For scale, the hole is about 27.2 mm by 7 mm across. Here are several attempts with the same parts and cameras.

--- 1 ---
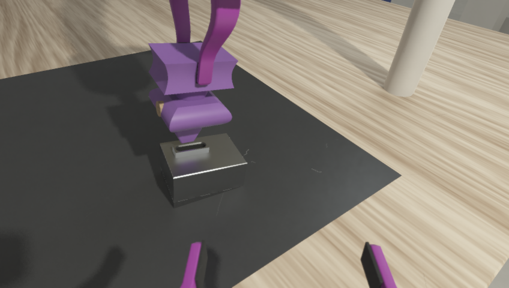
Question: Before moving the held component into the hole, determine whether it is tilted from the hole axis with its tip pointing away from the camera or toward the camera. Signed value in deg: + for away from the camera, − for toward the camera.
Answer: +1
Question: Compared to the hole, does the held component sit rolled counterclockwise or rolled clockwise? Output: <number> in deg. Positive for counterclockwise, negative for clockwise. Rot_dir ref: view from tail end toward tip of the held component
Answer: +5
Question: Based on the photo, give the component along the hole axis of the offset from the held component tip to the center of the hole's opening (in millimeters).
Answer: 4.0 mm

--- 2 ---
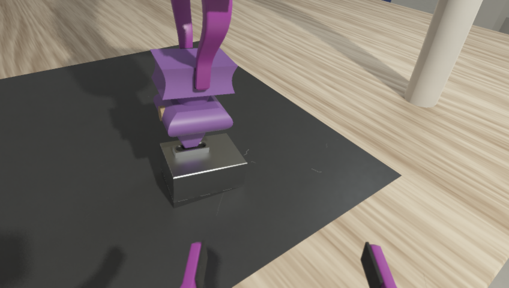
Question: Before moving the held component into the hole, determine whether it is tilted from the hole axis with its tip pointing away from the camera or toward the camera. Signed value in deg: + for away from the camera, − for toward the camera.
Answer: 0
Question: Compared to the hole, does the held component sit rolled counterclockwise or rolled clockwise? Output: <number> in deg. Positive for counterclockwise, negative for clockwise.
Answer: 0
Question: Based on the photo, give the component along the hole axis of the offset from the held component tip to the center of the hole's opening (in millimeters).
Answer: 0.3 mm

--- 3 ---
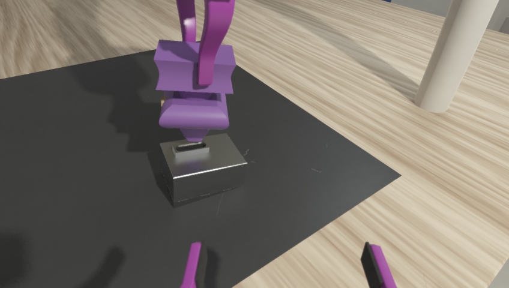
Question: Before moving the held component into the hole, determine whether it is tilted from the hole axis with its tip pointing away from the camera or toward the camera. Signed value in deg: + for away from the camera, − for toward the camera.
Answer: +2
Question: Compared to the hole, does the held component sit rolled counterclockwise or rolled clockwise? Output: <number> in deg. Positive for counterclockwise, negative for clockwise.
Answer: -18
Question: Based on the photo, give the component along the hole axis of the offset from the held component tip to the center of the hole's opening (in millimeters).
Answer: 5.3 mm

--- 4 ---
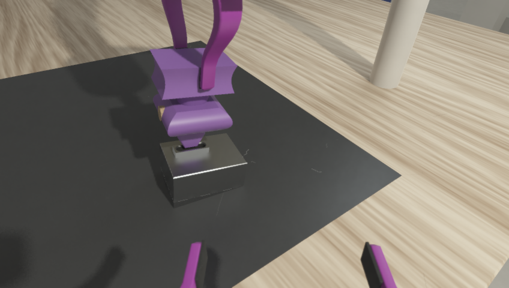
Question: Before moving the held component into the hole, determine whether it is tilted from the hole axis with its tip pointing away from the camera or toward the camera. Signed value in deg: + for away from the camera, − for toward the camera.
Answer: 0
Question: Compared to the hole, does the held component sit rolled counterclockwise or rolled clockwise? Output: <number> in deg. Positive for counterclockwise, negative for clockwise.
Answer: 0
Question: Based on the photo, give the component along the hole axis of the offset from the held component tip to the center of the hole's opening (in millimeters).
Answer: 0.2 mm

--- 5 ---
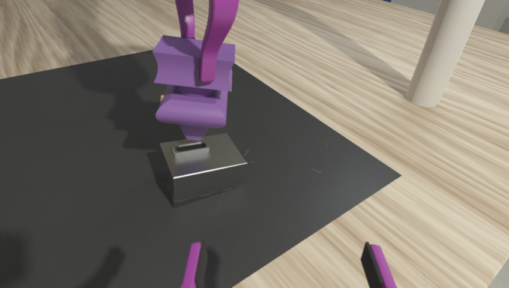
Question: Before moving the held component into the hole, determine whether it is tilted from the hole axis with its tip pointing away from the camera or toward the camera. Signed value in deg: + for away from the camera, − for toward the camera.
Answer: 0
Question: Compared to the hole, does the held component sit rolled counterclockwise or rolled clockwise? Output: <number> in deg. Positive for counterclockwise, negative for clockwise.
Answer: -24
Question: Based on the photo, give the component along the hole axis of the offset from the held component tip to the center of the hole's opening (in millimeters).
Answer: 7.9 mm

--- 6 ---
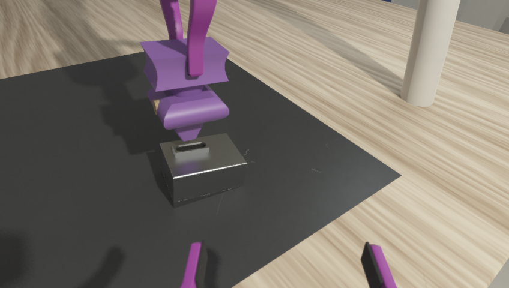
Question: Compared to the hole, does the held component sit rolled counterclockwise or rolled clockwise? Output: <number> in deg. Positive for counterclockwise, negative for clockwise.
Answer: +2
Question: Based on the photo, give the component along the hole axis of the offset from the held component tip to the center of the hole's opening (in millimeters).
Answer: 7.3 mm

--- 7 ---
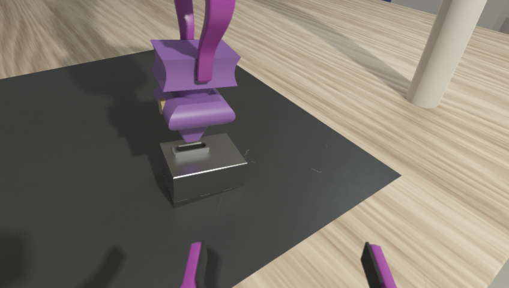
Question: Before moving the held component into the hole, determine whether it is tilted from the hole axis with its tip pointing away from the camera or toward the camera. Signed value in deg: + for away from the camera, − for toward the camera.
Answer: +1
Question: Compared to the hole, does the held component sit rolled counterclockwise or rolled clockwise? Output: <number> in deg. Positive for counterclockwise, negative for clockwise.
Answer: 0
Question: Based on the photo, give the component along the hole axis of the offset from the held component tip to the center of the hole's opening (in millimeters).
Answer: 8.7 mm

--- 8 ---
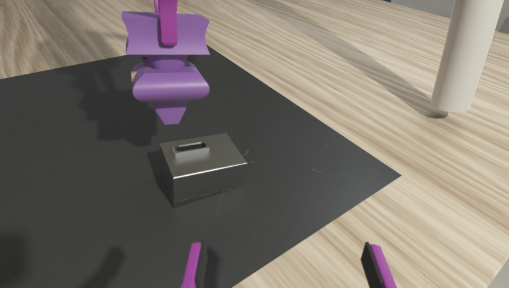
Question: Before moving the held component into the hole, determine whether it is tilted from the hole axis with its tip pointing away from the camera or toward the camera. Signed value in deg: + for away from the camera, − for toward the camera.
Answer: -8
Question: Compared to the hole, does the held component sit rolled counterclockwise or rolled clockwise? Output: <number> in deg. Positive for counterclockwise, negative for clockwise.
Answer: -7
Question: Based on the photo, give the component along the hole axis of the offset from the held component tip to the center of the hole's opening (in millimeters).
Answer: 28.1 mm
